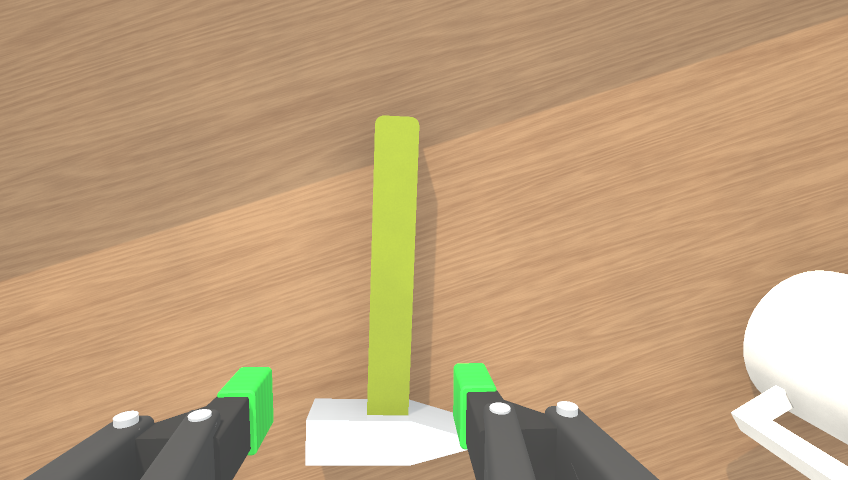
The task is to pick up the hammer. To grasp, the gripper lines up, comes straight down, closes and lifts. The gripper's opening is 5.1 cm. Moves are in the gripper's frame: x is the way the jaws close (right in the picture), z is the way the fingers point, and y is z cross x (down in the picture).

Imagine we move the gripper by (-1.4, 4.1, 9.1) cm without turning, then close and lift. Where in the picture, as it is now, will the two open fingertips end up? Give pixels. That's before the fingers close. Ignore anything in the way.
(299, 393) and (403, 390)

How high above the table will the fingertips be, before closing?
2.4 cm

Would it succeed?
No.
